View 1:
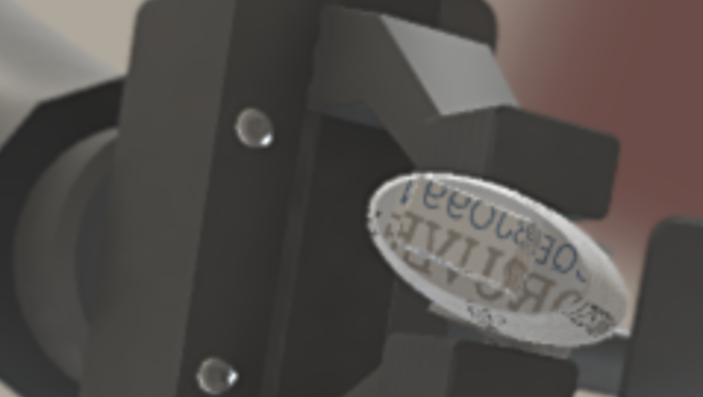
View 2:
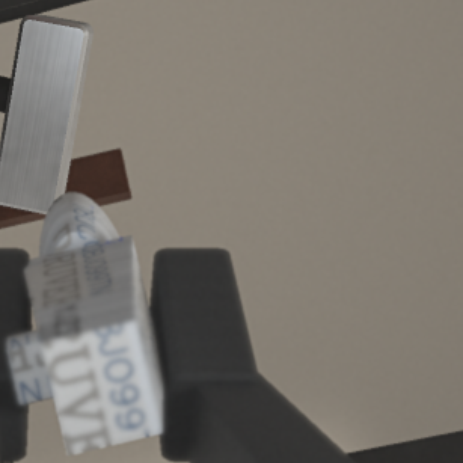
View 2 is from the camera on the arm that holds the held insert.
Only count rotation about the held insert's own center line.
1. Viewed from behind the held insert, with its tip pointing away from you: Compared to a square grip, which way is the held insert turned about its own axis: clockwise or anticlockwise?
anticlockwise

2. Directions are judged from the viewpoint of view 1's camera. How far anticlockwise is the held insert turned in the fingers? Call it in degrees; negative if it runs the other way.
-13.4

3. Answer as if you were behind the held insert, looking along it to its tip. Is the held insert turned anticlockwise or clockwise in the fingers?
anticlockwise

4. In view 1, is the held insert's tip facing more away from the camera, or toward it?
toward

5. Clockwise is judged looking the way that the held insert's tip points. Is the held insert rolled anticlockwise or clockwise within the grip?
anticlockwise
